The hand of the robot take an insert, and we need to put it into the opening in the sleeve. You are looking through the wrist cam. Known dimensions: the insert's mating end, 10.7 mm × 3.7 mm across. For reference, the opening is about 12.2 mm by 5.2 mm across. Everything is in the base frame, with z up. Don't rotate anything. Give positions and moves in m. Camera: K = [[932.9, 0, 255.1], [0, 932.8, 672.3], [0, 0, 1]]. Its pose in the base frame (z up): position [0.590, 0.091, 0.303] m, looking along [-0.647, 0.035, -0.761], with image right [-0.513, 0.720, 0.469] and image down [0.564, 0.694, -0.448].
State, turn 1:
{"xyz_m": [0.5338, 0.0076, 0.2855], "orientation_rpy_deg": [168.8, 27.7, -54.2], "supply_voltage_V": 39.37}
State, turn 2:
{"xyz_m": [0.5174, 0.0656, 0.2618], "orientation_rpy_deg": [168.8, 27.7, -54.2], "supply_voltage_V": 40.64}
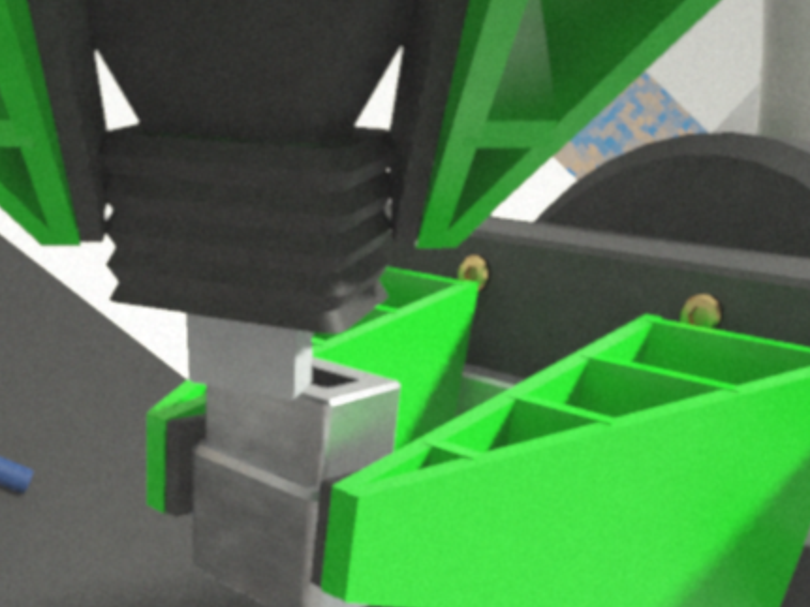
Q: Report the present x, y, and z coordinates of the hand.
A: [0.5174, 0.0656, 0.2618]
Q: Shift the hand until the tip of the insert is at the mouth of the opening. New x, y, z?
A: [0.5055, 0.0666, 0.2584]
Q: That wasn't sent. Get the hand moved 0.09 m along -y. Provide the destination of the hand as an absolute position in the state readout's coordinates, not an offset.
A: [0.5174, -0.0244, 0.2618]
